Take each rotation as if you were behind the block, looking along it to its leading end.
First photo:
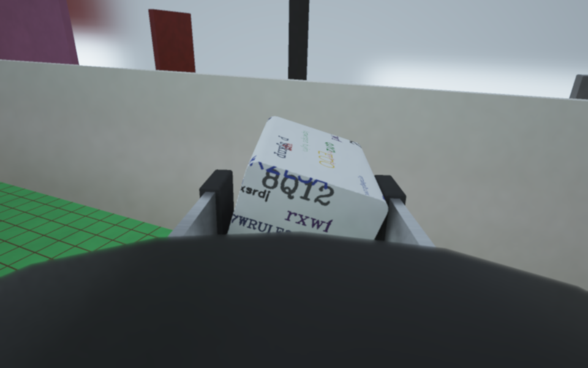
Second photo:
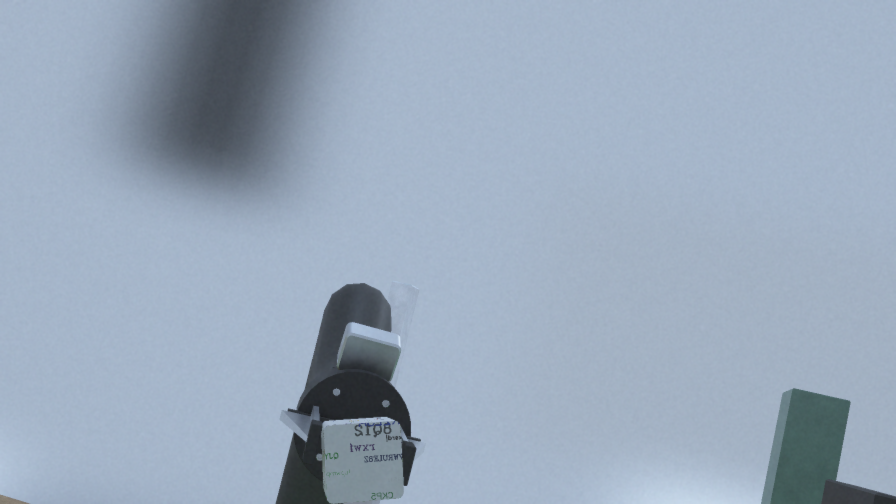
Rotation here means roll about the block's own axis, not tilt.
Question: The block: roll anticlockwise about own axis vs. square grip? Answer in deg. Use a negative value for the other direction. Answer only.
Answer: -16.7
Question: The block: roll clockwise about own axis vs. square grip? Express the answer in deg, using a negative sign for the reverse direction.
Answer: +16.7
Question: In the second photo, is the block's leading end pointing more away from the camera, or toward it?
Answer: toward
